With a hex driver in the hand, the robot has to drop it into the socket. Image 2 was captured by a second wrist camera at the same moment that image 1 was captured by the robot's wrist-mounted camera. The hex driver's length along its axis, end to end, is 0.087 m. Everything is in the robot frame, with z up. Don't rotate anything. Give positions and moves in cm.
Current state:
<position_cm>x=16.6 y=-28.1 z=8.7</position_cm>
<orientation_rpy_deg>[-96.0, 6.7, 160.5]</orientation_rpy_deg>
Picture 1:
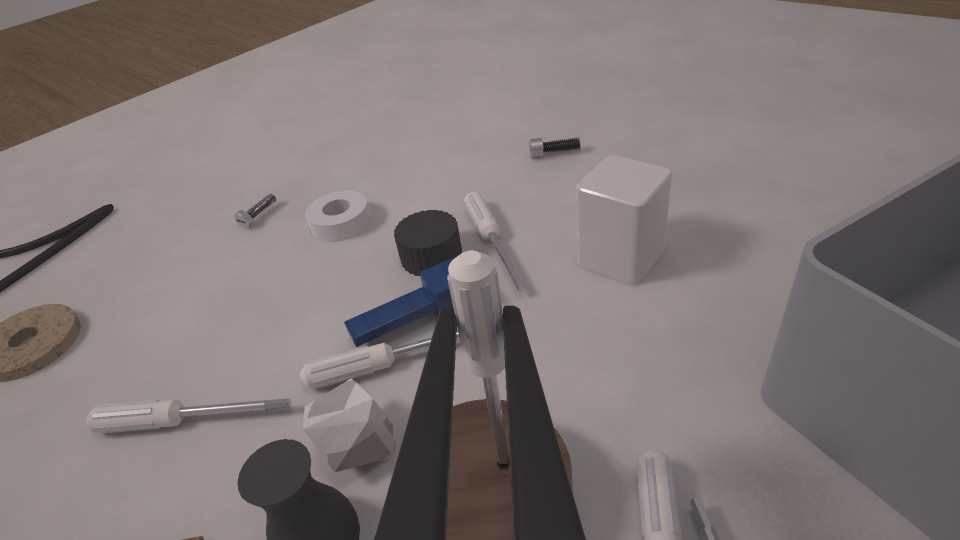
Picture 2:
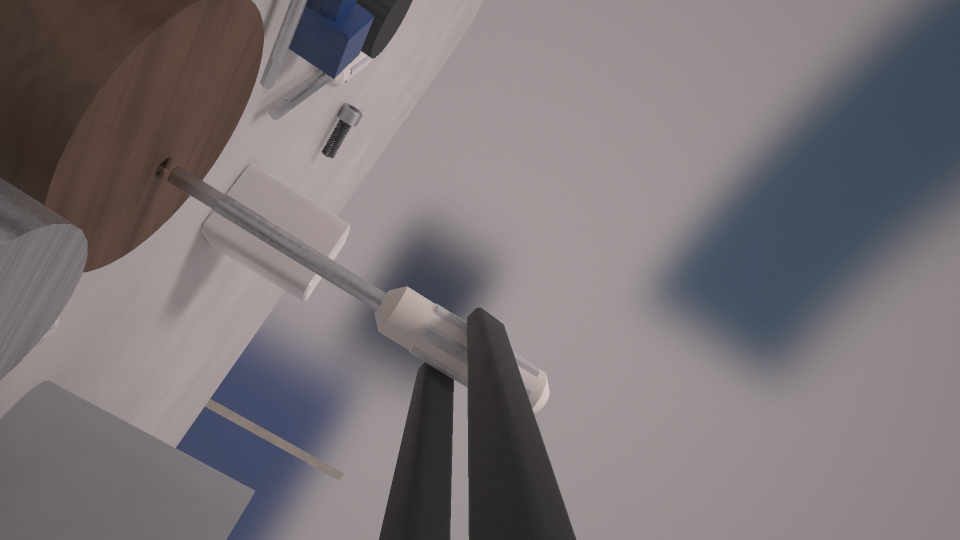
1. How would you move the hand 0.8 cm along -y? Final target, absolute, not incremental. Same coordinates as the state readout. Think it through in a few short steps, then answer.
Now at x=16.6 y=-28.1 z=8.7
Move by x=0.0 y=-0.8 z=0.0
x: 16.6 + 0.0 = 16.6
y: -28.1 - 0.8 = -28.9
z: 8.7 + 0.0 = 8.7
=> x=16.6 y=-28.9 z=8.7
